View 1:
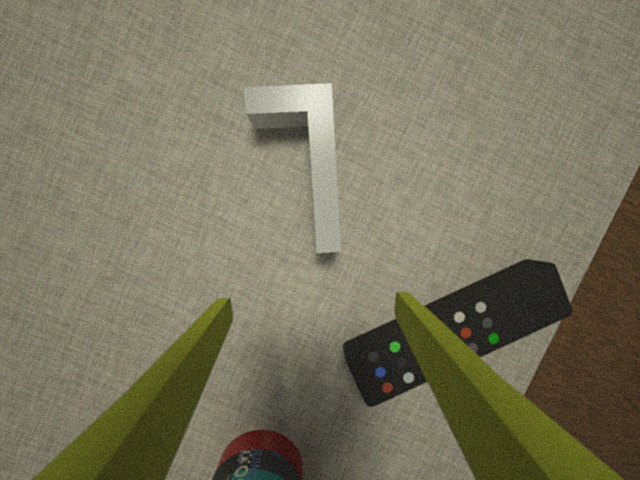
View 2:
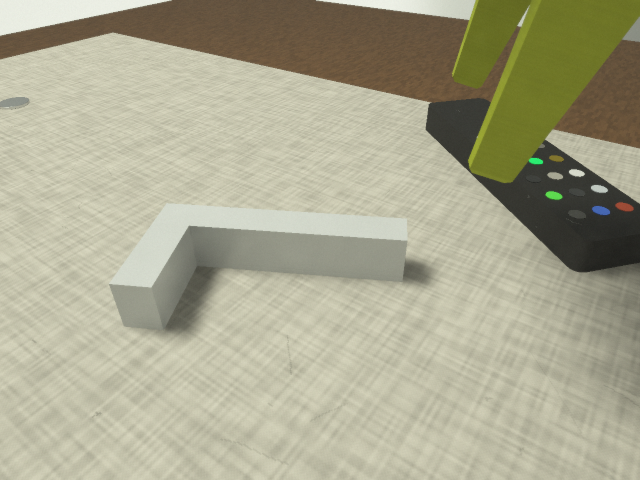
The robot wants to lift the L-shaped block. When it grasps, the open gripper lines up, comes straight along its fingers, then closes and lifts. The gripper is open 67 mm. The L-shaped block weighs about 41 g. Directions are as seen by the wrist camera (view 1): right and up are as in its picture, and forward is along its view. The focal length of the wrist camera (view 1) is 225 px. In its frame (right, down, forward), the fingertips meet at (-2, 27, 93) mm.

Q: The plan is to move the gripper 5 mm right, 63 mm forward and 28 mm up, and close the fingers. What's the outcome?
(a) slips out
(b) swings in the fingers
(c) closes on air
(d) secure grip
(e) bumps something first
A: d
